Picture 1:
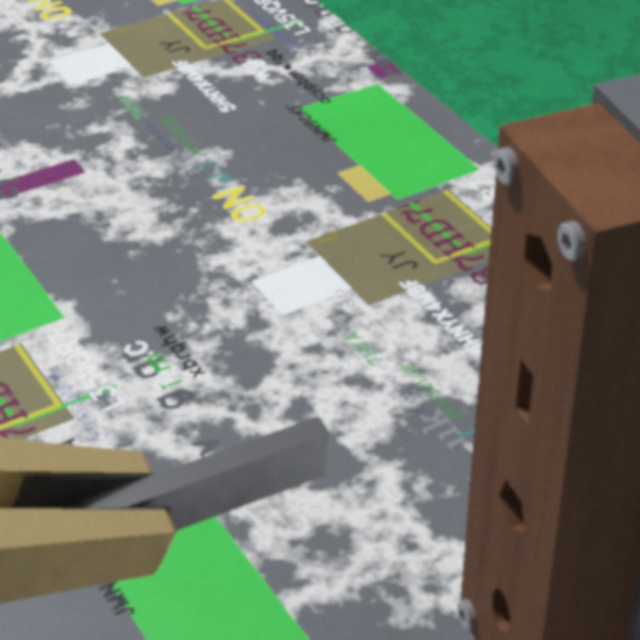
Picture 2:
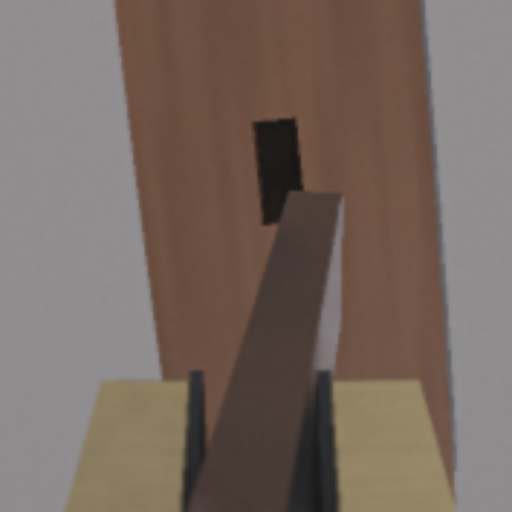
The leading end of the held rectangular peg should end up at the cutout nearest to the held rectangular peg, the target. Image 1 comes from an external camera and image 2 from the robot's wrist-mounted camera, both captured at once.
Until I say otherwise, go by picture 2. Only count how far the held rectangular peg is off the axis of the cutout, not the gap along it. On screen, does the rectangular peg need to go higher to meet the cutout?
No

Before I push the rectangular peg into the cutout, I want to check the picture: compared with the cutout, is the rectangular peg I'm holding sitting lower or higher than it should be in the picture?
higher

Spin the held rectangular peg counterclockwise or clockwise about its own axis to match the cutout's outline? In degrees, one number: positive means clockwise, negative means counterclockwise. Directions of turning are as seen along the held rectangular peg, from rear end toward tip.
-6

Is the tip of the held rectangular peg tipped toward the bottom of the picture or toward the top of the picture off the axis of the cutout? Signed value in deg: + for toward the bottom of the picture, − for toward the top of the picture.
0

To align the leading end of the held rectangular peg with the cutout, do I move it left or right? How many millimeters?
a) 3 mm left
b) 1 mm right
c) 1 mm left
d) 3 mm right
a

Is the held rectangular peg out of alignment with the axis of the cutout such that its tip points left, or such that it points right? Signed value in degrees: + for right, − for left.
5
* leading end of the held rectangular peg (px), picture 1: [323, 445]
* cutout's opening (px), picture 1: [524, 391]
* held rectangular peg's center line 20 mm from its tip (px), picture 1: [230, 479]
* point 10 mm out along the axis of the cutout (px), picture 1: [479, 404]
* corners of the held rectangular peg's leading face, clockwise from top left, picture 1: [320, 418], [329, 432], [326, 471], [317, 457]
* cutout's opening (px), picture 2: [279, 172]
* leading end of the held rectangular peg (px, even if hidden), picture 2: [315, 256]
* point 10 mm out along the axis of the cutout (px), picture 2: [279, 194]
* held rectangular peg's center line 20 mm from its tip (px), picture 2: [298, 338]
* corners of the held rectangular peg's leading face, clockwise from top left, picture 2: [294, 194], [337, 195], [335, 315], [294, 314]
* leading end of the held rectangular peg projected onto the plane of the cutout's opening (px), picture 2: [306, 147]
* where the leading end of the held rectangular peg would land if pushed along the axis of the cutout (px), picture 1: [514, 391]

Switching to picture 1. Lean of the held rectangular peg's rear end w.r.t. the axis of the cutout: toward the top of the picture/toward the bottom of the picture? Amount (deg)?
4° down

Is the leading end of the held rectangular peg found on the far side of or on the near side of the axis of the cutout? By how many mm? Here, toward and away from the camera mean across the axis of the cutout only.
4 mm to the far side

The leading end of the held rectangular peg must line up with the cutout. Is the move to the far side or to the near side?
near side

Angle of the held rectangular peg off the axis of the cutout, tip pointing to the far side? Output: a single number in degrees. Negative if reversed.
4

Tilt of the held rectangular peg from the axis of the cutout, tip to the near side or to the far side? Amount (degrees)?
4° to the far side
